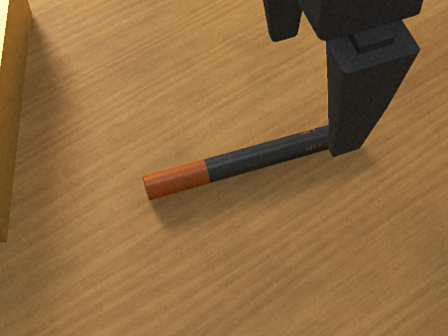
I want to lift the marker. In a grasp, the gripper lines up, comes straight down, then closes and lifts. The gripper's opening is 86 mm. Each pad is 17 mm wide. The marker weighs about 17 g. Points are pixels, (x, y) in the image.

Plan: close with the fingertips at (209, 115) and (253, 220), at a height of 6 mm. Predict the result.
It's held firmly, and lifts cleanly.
